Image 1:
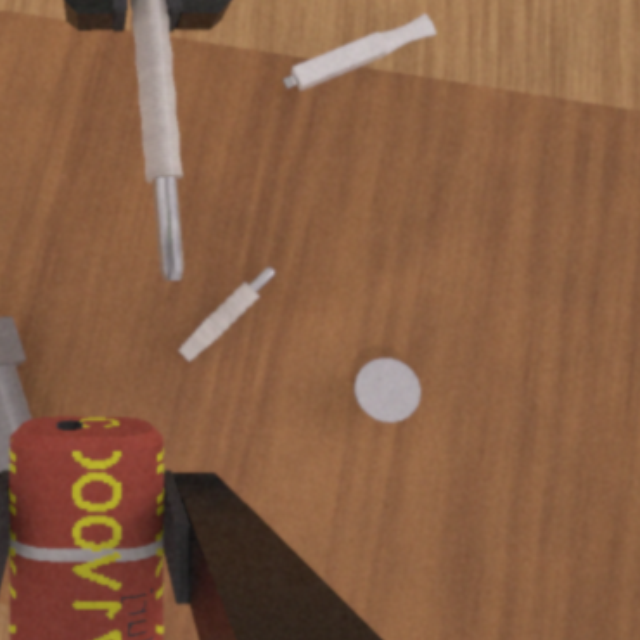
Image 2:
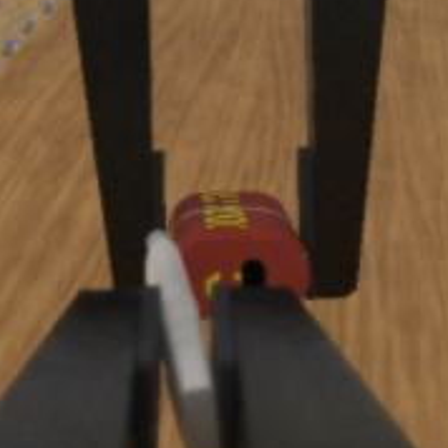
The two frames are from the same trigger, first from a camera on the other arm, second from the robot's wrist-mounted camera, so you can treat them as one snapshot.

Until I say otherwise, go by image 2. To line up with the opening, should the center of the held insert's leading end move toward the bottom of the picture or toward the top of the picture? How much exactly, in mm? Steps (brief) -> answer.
Tip at [158, 246], opening at [253, 278]
Gap along the axis ≈ 21.5 mm
Pushed straight in, it lands at [161, 215]
Its miss has a component of 63.4 px toward the top of the picture
Scale that way ≈ 6.7 px/mm
Offset = 63.4 / 6.7 = 9.5 mm
Answer: 9.5 mm down
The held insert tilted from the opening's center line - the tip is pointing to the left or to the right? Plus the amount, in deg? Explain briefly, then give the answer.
Tip at [158, 246]
50 mm back along its center line: [193, 395]
If it were straight, that would be at [147, 366]
The difference has a component of 46.0 px to the right
At about 11.15 px/mm, that's 46.0 / 11.15 = 4.1 mm
Its tail end leans asin(4.1 / 50) = 5° that way, so its tip points to the left
Answer: 5° left
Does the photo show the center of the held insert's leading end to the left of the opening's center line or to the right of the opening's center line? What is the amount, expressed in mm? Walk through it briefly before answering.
Tip at [158, 246], opening at [253, 278]
Gap along the axis ≈ 21.5 mm
Pushed straight in, it lands at [161, 215]
Its miss has a component of 92.3 px to the left
Scale that way ≈ 6.68 px/mm
Offset = 92.3 / 6.68 = 13.8 mm
Answer: 13.8 mm left
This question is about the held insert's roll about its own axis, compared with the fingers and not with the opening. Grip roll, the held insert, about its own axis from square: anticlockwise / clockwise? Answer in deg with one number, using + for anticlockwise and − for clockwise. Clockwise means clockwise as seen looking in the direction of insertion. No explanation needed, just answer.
5
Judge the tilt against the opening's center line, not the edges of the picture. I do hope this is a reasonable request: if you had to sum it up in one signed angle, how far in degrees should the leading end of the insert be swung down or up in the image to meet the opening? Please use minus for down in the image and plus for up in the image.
-3°
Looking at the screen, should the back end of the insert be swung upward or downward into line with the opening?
upward
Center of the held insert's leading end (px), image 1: [172, 279]
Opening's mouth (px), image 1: [69, 425]
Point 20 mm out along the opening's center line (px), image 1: [69, 284]
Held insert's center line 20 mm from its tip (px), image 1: [159, 127]
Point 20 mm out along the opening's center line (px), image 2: [262, 315]
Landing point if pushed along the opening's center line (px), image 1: [172, 444]
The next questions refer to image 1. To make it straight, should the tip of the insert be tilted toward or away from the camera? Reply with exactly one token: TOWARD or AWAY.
AWAY
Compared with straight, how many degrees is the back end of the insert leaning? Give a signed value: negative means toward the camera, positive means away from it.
+3°
